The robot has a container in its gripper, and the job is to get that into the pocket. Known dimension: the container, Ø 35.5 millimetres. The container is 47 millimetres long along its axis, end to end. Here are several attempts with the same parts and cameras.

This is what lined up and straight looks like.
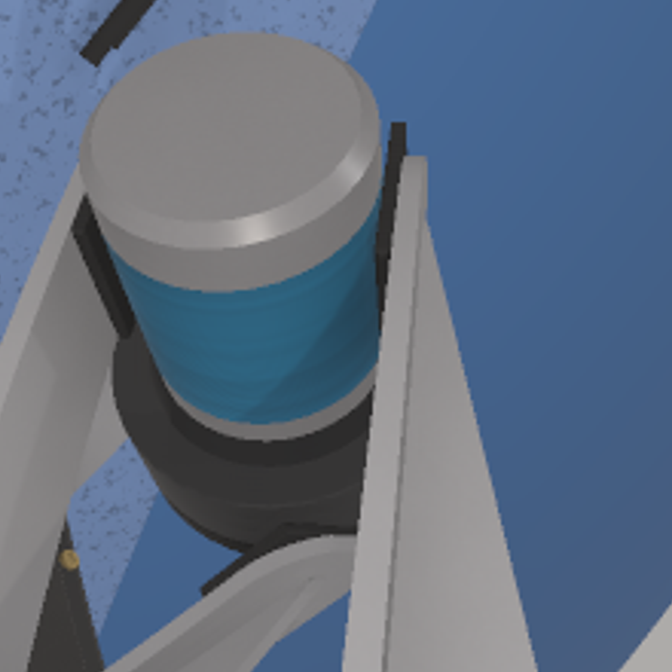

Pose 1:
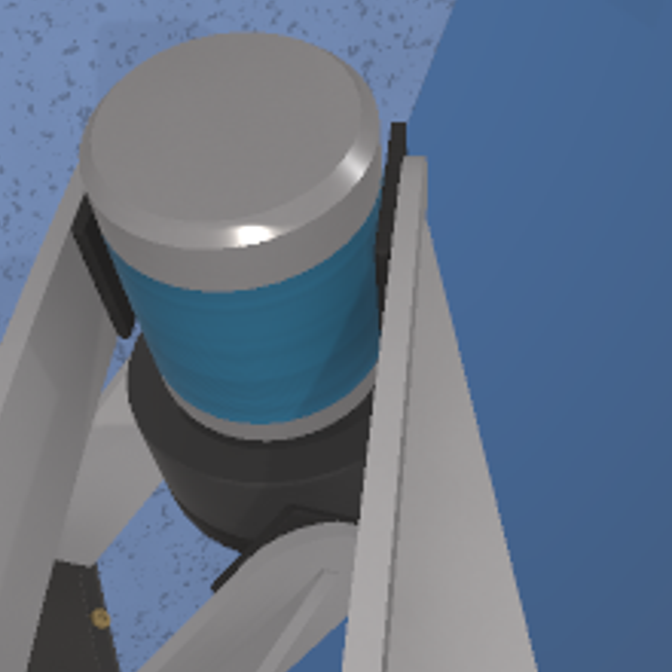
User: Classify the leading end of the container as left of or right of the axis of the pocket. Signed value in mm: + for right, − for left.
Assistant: -1.4

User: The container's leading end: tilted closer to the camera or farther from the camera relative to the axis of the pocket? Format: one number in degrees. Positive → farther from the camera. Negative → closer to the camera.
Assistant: 11

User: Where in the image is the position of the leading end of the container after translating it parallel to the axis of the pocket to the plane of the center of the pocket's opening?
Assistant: (280, 363)

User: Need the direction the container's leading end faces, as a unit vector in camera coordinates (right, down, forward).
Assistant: [0.02, 0.69, 0.72]

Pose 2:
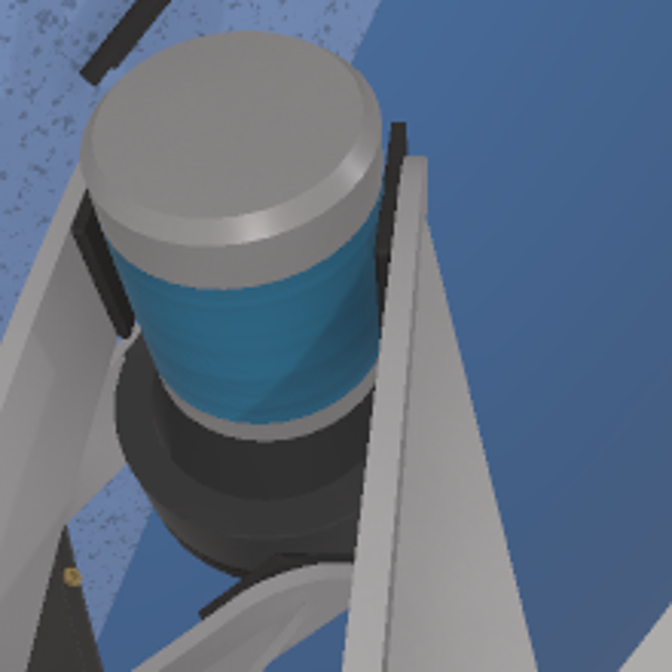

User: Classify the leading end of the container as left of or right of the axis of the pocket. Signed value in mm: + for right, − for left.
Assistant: 2.0

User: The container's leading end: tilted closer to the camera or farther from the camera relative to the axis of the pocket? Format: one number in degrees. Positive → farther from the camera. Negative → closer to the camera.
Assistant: 0

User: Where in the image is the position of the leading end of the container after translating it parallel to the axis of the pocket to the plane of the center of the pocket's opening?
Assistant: (281, 383)

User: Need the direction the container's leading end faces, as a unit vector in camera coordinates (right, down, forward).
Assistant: [0.01, 0.70, 0.72]

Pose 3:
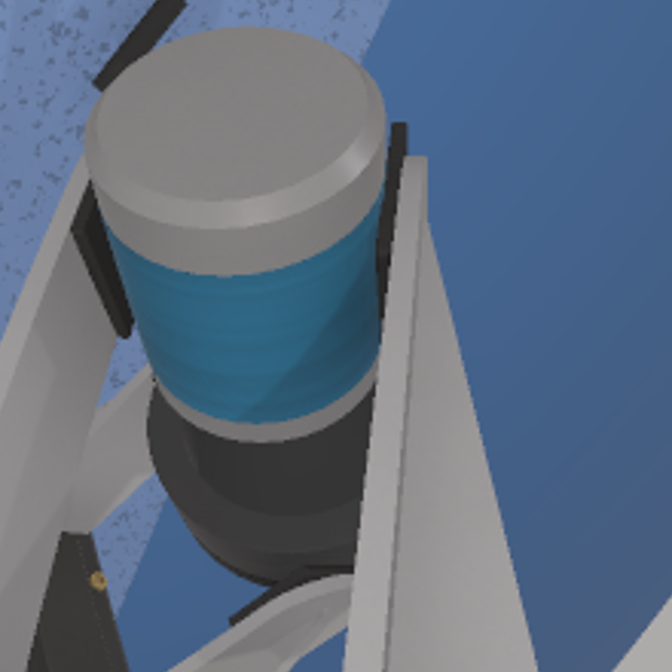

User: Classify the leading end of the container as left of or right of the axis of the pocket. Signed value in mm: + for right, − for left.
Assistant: -1.5

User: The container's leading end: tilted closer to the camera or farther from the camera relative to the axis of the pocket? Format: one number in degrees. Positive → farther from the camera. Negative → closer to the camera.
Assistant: -3

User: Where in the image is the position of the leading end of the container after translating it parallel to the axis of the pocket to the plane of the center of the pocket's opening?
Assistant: (287, 421)

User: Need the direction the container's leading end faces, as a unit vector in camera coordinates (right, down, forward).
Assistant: [-0.01, 0.73, 0.68]

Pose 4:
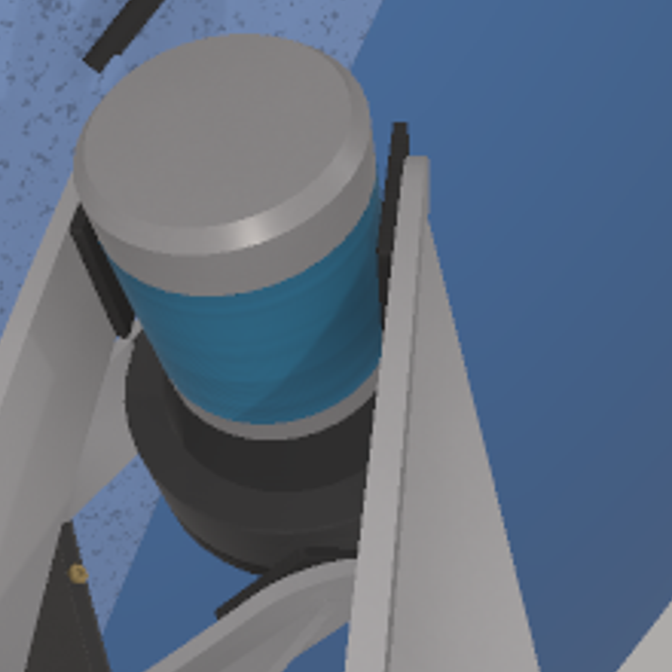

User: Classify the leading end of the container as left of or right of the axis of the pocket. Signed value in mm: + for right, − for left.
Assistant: -0.1

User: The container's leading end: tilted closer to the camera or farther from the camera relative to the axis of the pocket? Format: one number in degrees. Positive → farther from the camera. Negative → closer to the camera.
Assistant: 0

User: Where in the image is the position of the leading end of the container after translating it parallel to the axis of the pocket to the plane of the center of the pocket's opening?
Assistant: (284, 354)

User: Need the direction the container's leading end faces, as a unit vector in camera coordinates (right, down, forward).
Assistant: [0.06, 0.68, 0.73]

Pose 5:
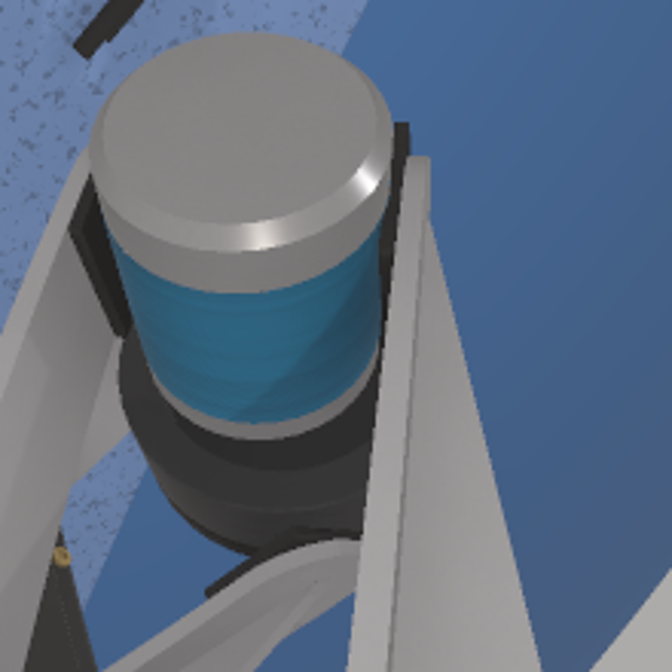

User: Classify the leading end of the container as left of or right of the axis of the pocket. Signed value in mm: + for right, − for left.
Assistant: -2.8

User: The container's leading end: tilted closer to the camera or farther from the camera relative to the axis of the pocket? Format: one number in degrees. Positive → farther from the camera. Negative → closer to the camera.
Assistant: 1

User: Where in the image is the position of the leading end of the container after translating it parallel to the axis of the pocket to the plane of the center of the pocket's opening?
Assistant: (264, 351)

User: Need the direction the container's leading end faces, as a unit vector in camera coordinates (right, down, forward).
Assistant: [-0.06, 0.68, 0.73]

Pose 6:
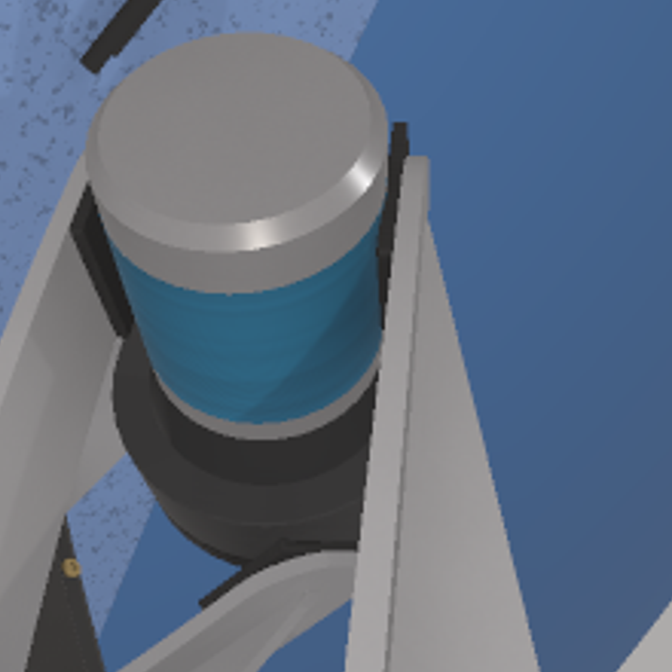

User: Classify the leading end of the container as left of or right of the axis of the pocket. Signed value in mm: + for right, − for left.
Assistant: 0.4

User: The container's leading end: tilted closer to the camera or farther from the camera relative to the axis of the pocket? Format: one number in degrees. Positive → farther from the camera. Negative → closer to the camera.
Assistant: 1

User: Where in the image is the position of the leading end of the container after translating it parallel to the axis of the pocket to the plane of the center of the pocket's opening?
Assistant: (273, 365)

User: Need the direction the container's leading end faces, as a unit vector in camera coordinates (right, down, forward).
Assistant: [-0.03, 0.68, 0.73]

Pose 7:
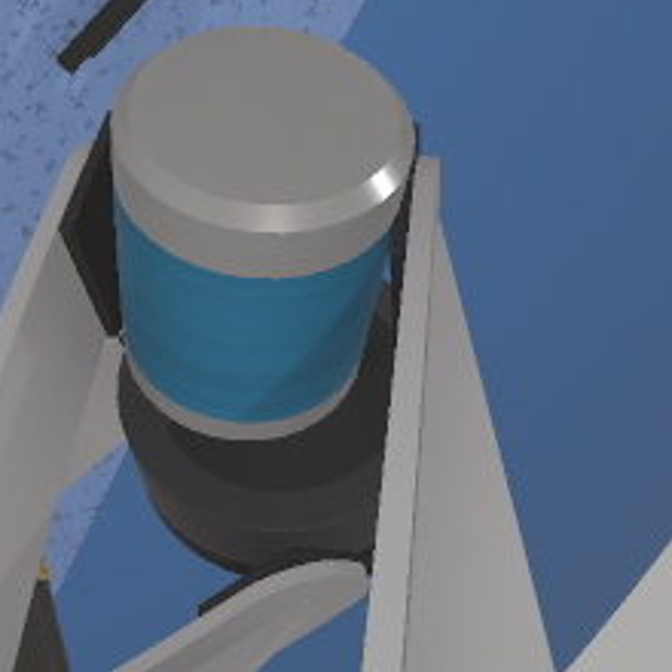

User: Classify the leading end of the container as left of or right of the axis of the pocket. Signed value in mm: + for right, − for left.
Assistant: -5.5

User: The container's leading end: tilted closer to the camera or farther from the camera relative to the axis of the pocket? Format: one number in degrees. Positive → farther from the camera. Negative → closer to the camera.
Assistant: -1

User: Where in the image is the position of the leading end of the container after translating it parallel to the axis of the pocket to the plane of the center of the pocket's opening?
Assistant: (246, 372)

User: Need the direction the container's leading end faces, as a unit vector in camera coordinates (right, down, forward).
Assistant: [-0.18, 0.72, 0.67]
